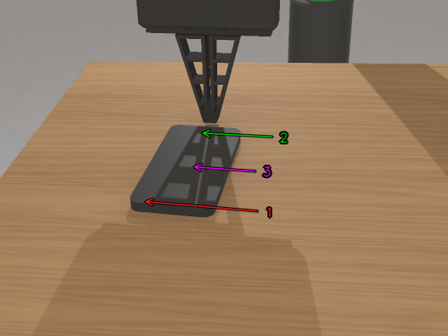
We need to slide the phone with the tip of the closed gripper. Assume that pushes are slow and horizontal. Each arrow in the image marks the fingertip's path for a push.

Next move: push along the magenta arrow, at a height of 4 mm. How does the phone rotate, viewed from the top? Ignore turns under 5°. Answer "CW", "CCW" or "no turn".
no turn
